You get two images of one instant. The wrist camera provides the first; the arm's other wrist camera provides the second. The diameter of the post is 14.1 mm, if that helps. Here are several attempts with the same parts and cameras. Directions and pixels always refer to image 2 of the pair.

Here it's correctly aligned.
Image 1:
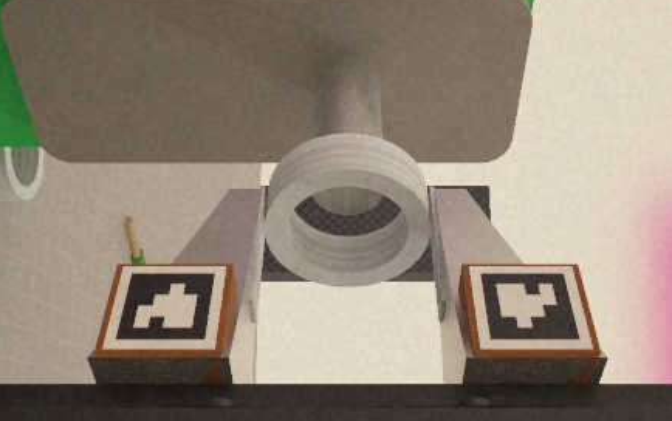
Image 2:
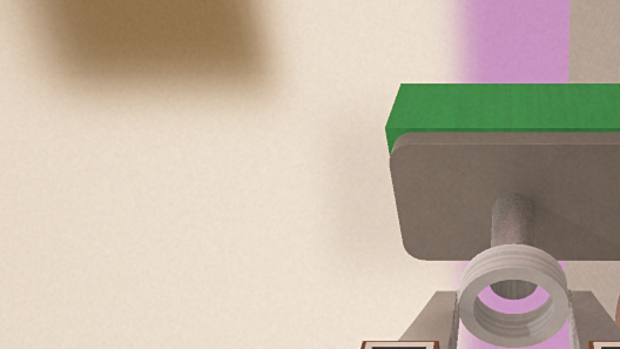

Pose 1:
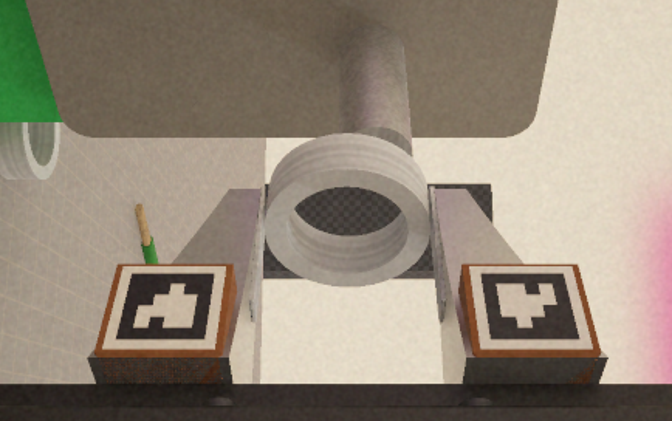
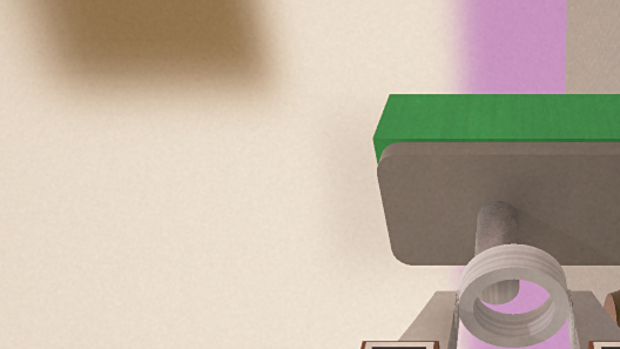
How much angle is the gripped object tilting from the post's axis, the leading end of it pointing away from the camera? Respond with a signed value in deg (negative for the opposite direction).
0
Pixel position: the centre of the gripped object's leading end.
x=513, y=286
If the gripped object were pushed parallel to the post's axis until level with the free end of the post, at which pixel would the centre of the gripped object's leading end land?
x=513, y=274
